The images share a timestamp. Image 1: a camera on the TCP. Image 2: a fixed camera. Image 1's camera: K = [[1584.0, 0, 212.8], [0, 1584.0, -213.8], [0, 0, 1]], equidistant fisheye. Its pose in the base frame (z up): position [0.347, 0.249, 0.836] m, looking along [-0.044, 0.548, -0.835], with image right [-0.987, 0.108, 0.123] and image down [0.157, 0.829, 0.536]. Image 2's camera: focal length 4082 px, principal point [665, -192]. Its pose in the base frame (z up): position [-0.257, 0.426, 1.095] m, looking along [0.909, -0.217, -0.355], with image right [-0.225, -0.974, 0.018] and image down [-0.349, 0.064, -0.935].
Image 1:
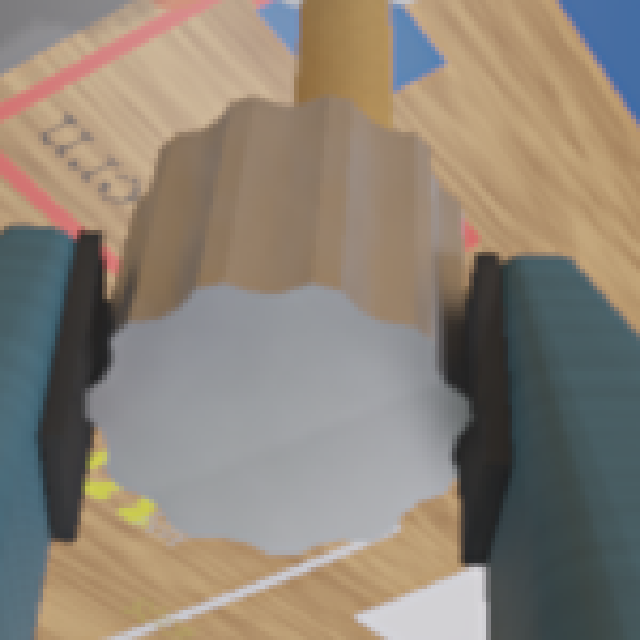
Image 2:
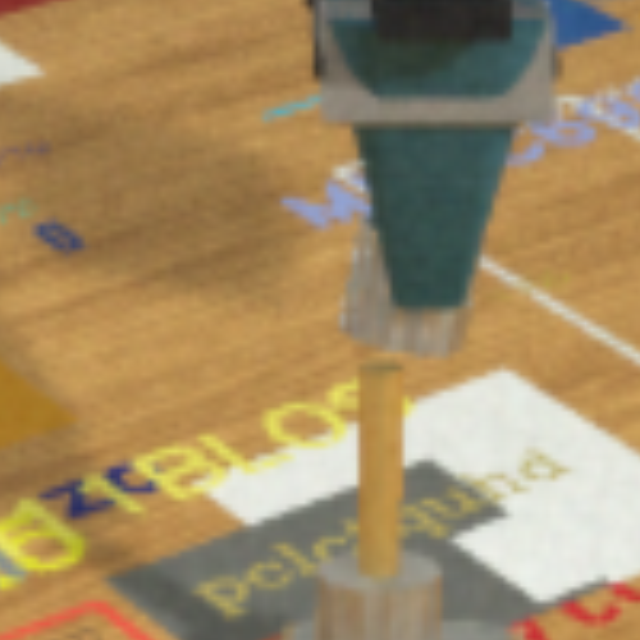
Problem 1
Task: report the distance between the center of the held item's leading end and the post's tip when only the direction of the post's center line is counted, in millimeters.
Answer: 4 mm
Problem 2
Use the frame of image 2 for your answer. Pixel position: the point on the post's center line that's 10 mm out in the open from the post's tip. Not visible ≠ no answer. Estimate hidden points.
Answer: [381, 309]
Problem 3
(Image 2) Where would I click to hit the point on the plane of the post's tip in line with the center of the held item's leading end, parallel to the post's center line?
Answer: [400, 362]
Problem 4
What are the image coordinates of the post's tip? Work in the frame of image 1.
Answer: [339, 222]
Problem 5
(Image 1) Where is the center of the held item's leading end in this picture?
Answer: [297, 231]
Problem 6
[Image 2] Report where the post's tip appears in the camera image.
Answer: [381, 367]
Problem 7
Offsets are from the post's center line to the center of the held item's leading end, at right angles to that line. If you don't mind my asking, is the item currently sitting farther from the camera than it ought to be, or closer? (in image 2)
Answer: farther
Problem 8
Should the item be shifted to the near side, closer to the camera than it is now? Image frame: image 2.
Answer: Yes
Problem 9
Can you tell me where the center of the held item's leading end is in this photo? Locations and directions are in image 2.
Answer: [400, 338]
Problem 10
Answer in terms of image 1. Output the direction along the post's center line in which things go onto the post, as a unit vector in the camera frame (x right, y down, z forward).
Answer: [0.08, -0.52, 0.85]
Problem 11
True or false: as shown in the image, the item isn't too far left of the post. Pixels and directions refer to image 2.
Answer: True
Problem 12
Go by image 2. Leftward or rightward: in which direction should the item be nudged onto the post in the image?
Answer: Leftward
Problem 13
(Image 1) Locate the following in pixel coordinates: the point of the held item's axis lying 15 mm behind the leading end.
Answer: [281, 385]
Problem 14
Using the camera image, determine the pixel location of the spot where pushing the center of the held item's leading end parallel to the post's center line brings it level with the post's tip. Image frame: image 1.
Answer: [300, 185]
